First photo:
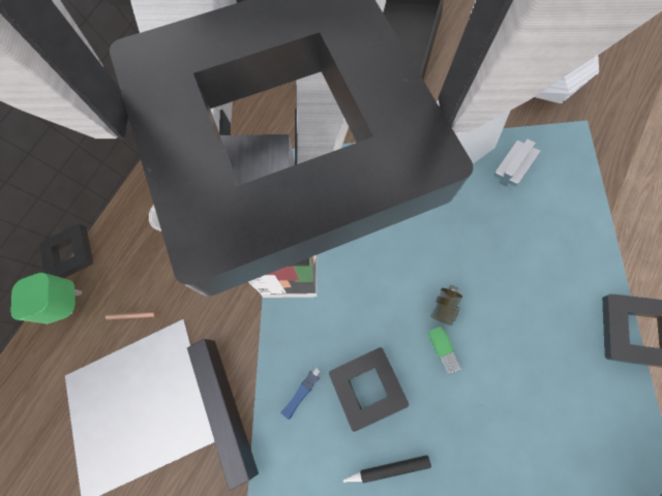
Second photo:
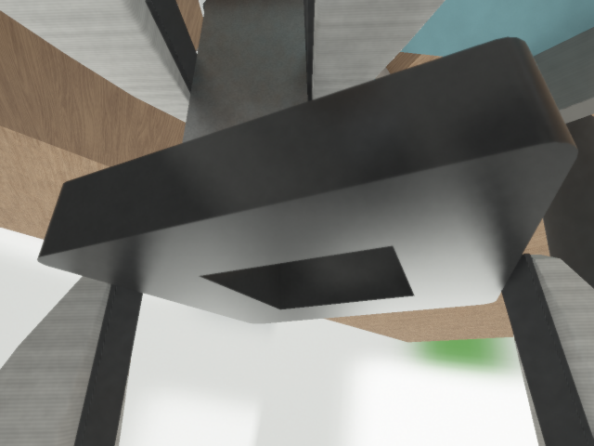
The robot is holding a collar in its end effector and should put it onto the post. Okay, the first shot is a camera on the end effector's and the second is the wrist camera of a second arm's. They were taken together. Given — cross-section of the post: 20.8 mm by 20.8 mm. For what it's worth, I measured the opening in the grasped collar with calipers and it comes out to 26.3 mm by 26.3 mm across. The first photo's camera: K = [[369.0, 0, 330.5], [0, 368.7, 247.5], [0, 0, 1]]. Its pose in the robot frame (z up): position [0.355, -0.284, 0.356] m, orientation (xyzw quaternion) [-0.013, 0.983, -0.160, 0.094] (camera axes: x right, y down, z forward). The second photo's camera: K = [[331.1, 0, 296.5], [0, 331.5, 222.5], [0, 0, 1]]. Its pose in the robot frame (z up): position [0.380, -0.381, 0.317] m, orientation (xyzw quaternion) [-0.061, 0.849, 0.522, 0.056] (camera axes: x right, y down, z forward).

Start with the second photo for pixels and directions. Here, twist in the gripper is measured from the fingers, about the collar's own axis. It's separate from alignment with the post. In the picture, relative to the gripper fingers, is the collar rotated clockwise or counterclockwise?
It's rotated counterclockwise.
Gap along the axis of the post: 11.4 mm
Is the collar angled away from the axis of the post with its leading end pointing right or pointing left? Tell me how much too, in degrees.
0.0°
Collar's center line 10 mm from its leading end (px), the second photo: (319, 284)
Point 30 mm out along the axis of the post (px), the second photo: (246, 344)
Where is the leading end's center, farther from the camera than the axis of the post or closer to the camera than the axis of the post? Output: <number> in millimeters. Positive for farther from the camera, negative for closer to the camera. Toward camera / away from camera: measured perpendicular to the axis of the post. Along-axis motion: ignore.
-2.6
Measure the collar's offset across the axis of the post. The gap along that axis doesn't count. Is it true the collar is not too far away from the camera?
Yes
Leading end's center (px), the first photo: (287, 136)
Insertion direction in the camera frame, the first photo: [0.01, 0.30, 0.95]
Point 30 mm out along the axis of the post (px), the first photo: (203, 81)
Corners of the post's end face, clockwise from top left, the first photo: (205, 135), (289, 134), (287, 210), (198, 212)
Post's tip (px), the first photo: (245, 171)
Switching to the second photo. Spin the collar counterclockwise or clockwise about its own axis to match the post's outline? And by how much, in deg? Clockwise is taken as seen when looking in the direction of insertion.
21.5° clockwise
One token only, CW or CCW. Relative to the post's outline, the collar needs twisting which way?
CW
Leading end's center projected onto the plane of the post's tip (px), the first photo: (292, 164)
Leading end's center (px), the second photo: (317, 226)
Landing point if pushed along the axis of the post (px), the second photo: (314, 171)
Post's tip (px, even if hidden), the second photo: (254, 178)
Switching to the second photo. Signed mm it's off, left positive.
-11.3 mm
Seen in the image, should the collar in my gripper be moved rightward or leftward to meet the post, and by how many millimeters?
Leftward, 11.3 mm
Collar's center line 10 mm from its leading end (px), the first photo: (280, 105)
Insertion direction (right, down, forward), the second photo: [-0.02, -0.90, 0.43]
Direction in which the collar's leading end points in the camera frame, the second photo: [-0.02, -0.90, 0.43]
